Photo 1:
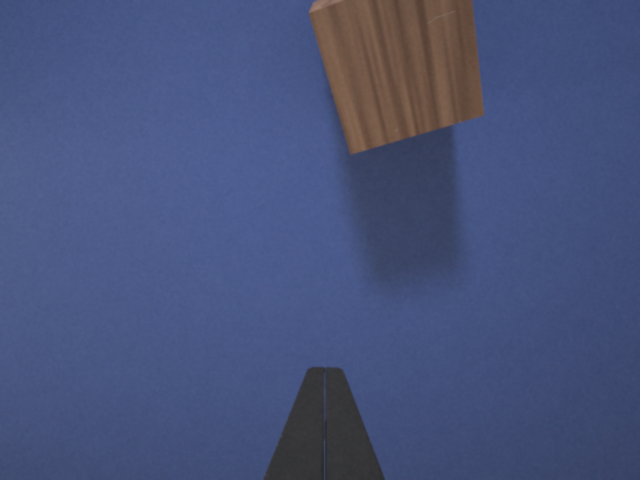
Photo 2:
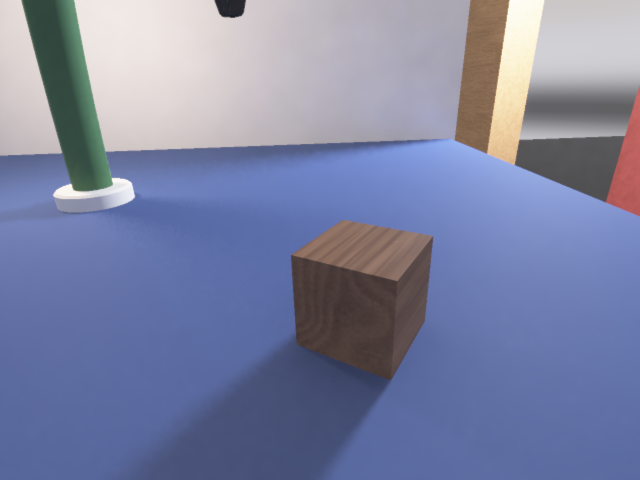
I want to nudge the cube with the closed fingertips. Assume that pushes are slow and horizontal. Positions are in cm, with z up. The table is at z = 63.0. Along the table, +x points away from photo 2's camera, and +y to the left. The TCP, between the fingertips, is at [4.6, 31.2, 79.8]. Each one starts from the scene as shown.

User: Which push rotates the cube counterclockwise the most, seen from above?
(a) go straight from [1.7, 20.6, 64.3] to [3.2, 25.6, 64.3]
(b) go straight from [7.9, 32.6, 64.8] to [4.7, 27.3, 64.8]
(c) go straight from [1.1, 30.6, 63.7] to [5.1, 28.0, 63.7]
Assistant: (b)

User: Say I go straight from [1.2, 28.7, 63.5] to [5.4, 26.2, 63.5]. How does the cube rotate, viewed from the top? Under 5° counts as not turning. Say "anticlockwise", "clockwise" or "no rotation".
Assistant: clockwise

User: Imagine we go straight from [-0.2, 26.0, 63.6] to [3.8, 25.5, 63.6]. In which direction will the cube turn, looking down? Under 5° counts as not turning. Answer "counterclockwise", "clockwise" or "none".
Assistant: none

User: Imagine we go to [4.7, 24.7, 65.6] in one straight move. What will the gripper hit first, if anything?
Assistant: The cube

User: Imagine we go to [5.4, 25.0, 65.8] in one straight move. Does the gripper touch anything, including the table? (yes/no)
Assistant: yes
